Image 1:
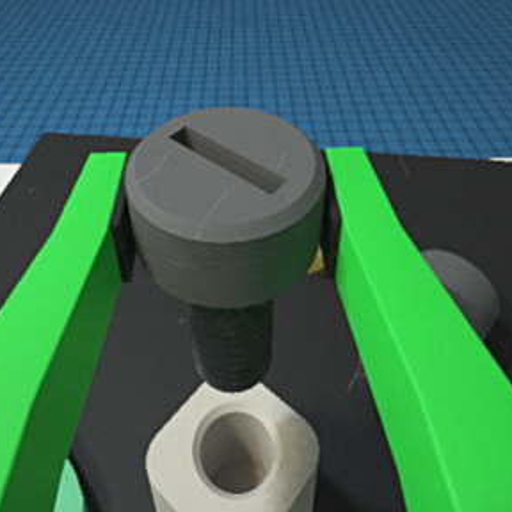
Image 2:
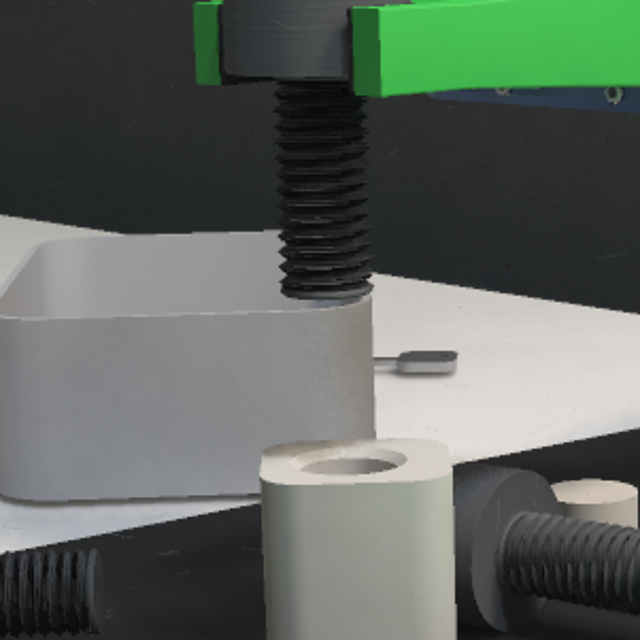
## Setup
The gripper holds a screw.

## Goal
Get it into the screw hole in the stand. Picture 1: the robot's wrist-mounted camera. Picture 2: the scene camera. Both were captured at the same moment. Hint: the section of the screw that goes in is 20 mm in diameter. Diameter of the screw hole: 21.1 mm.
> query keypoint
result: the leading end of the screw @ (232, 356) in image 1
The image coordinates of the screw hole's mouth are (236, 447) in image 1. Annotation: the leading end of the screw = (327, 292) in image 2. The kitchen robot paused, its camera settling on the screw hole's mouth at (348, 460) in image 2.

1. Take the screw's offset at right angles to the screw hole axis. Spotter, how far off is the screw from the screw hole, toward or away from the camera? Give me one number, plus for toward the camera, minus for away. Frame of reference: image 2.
+3.0 mm

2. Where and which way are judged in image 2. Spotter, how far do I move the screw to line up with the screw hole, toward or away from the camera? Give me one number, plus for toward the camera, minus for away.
-3.0 mm

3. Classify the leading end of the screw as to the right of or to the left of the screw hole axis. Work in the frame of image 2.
left

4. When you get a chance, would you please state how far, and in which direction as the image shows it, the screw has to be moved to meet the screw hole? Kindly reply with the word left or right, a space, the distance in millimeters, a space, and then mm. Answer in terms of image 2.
right 3.2 mm

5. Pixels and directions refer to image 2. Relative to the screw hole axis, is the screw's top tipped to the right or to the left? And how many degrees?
0°

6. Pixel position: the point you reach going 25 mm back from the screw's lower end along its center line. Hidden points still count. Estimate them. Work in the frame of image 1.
(230, 291)

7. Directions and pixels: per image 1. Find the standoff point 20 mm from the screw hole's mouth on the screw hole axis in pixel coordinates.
(235, 409)

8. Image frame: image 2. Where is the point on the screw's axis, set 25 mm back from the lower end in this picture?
(322, 171)

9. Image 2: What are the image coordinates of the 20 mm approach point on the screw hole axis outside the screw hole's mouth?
(345, 368)

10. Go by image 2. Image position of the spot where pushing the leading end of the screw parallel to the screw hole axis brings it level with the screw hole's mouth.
(333, 464)

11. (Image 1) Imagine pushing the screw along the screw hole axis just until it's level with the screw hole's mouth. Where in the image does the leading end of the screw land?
(235, 430)
